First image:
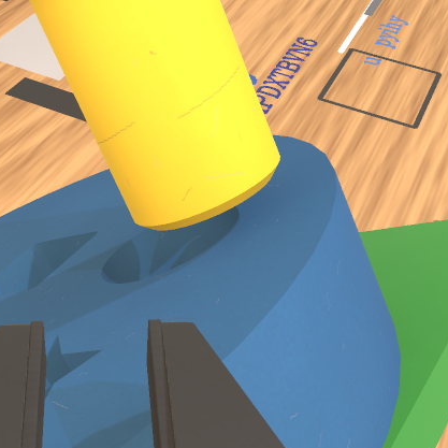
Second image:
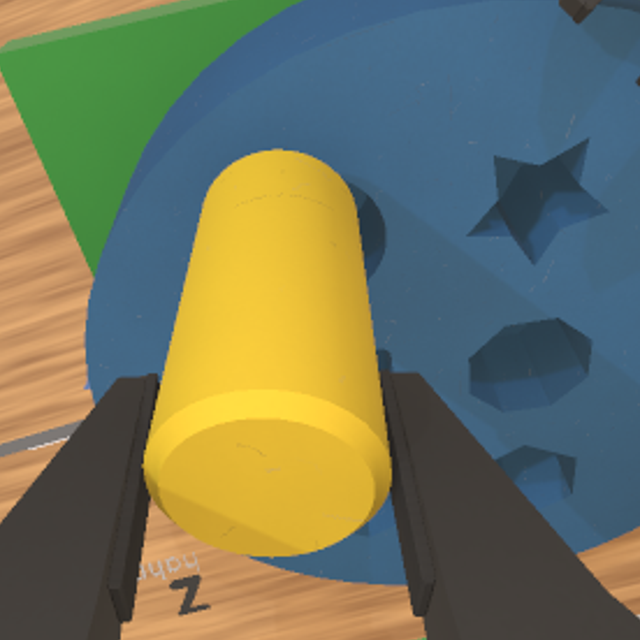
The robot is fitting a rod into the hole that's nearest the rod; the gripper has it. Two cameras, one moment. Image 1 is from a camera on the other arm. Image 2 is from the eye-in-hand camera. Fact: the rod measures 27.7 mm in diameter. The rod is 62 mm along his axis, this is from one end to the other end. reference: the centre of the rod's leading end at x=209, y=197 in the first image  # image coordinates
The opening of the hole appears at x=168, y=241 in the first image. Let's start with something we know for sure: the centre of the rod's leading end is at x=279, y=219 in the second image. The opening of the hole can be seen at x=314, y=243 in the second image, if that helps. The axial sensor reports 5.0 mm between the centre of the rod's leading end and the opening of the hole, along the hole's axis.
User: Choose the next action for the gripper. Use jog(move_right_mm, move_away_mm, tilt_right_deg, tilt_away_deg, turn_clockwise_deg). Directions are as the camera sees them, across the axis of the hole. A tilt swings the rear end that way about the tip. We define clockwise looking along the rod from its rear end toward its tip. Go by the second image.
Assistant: jog(6.3, 8.2, 1, 0, 0)
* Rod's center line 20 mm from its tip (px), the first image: x=163, y=91
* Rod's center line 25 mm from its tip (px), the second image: x=275, y=299
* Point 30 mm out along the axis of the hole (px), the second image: x=321, y=340
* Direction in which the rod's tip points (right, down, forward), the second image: [0.03, -0.65, 0.76]
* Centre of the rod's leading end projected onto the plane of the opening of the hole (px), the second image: x=279, y=206
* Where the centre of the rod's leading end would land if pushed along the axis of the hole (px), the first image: x=220, y=221
